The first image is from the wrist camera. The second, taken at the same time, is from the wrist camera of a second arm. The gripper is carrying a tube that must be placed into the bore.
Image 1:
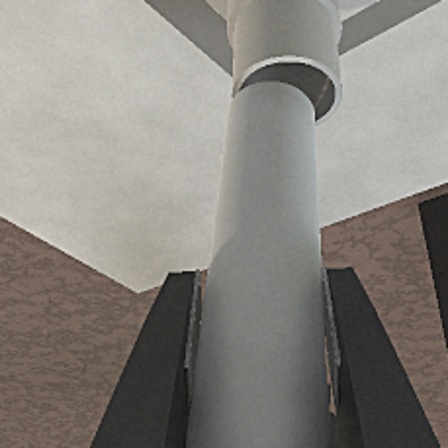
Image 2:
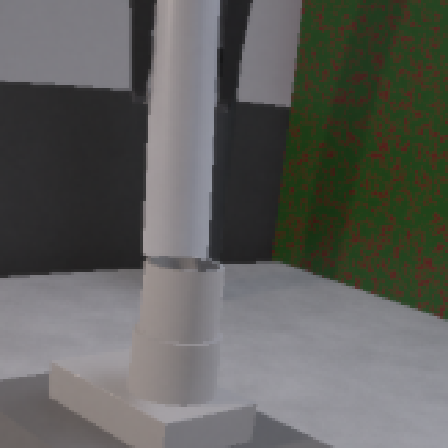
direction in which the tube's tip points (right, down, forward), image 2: [-0.05, 0.98, 0.18]
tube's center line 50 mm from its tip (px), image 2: (182, 108)
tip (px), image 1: (271, 116)

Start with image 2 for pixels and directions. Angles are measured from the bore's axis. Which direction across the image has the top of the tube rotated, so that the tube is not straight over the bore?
Left
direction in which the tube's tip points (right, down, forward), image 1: [0.02, -0.60, 0.80]
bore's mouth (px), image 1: (287, 96)
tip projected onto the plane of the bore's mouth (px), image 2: (174, 264)
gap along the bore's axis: 0.30 cm
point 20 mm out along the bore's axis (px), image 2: (191, 205)
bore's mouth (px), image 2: (185, 263)
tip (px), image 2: (175, 255)

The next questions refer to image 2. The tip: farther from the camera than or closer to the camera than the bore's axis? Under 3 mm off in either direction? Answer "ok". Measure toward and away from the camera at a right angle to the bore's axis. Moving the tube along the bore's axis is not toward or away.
closer
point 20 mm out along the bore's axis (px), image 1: (290, 160)

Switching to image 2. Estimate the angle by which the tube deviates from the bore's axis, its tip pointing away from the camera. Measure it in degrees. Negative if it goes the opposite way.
-9.8

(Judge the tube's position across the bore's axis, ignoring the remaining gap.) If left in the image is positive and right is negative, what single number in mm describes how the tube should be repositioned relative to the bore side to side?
-3.7 mm

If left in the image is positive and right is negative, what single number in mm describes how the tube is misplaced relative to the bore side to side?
+3.7 mm
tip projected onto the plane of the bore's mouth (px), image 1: (271, 107)

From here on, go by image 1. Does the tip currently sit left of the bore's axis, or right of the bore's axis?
left
